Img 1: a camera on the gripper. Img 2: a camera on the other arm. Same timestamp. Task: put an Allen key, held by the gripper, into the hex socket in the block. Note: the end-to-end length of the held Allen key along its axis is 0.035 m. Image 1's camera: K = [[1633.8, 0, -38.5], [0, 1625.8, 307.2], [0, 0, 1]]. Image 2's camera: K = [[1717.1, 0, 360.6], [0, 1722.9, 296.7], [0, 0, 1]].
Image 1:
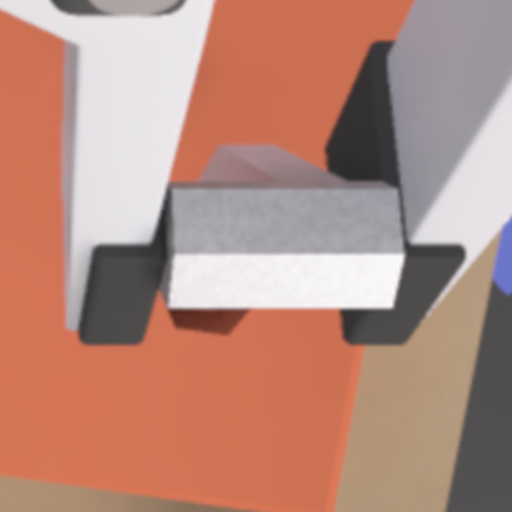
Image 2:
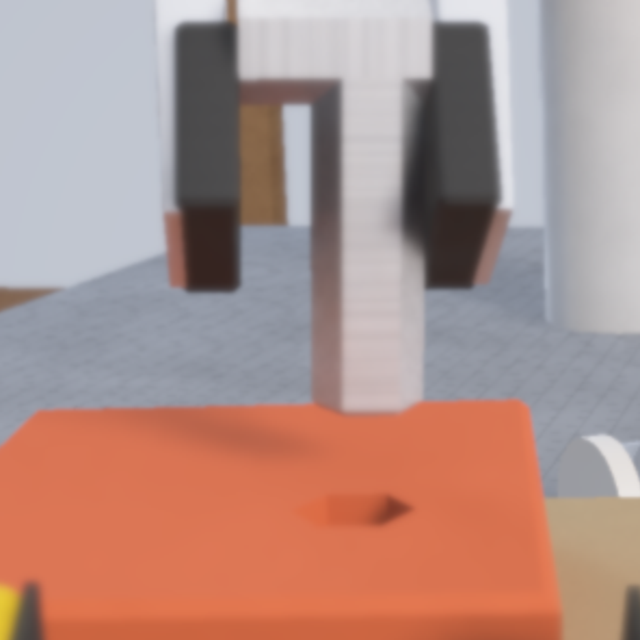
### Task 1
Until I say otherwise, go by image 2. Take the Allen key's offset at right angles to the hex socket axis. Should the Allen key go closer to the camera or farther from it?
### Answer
Closer
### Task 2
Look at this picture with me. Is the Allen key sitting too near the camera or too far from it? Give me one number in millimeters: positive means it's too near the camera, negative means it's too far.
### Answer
-10 mm
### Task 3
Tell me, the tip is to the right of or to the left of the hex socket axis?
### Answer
right
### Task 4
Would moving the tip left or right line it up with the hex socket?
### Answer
left
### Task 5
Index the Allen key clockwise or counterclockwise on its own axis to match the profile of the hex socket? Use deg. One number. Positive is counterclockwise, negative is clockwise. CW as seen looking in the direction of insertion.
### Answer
-8
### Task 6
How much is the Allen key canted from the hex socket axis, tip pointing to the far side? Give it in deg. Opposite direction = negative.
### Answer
0
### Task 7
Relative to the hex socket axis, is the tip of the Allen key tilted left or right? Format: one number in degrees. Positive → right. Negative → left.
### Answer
-2
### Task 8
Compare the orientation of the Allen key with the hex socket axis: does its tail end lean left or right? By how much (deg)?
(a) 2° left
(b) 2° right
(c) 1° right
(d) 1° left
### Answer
b
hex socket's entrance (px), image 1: (209, 286)
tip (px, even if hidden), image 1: (244, 190)
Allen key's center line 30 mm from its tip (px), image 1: (316, 242)
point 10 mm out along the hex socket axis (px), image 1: (222, 306)
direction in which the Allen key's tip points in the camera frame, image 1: [0.00, -0.19, 0.98]
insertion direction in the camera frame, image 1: [0.04, -0.18, 0.98]
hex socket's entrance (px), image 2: (353, 509)
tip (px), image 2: (367, 406)
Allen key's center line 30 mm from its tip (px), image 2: (367, 52)
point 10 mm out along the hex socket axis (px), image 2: (348, 388)
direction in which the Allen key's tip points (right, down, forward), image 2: [0.00, 0.98, 0.17]
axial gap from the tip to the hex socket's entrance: 6 mm
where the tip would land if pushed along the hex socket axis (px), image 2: (369, 475)
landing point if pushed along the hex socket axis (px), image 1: (235, 183)
